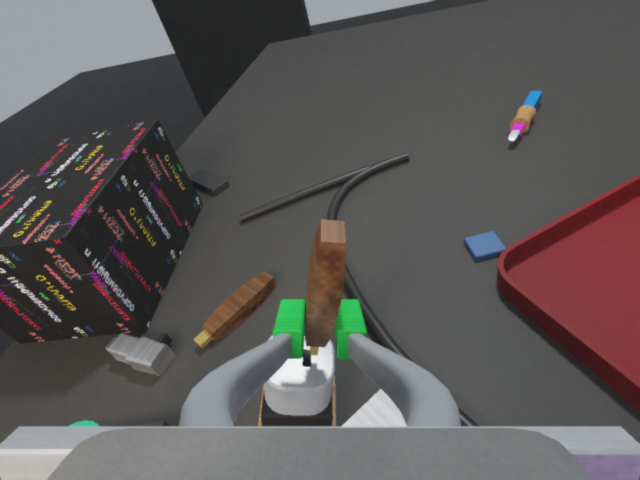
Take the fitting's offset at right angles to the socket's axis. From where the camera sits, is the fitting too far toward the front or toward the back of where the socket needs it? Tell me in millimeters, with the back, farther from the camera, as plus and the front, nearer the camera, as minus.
-1 mm
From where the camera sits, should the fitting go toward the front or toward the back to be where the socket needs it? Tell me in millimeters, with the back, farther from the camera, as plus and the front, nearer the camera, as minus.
+1 mm
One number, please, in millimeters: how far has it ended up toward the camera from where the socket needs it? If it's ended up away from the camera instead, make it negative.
+1 mm
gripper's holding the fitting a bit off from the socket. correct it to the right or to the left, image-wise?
to the left
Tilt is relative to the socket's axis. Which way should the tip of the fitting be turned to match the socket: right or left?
Right
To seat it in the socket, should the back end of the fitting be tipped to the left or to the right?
left
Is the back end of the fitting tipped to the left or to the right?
right
